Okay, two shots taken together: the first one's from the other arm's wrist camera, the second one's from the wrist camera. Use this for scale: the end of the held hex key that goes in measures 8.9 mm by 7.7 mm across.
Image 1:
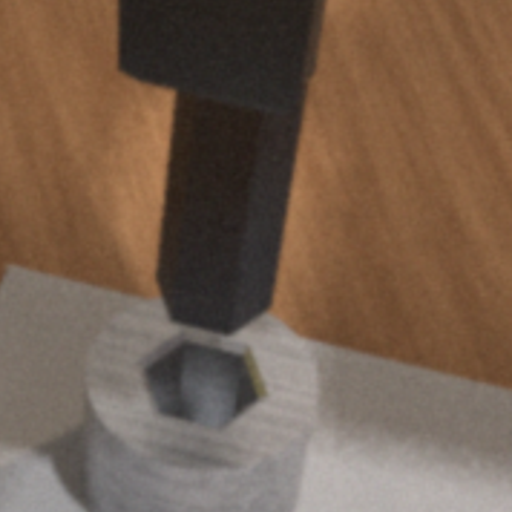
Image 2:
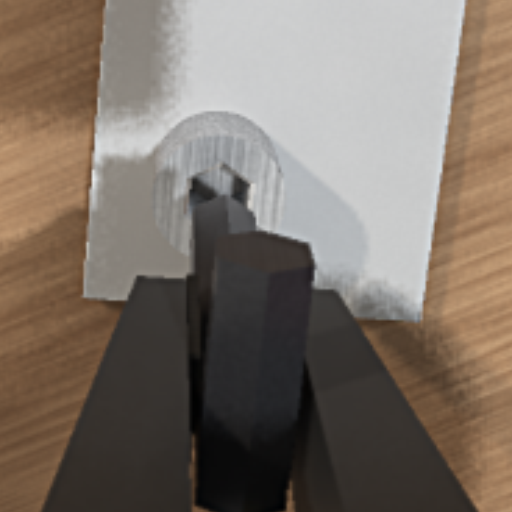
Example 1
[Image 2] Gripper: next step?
It's lined up and straight, so slide it straight in.
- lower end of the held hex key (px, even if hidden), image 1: [212, 297]
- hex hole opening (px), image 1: [202, 378]
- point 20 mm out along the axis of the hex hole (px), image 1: [226, 191]
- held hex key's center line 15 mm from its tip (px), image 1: [232, 149]
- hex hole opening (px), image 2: [218, 199]
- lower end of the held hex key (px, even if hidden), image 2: [221, 225]
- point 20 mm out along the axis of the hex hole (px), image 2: [224, 260]
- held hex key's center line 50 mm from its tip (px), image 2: [244, 448]
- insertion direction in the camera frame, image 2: [-0.04, -0.21, 0.98]
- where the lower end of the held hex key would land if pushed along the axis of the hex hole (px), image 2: [219, 199]
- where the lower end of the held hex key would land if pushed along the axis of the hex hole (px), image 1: [202, 379]
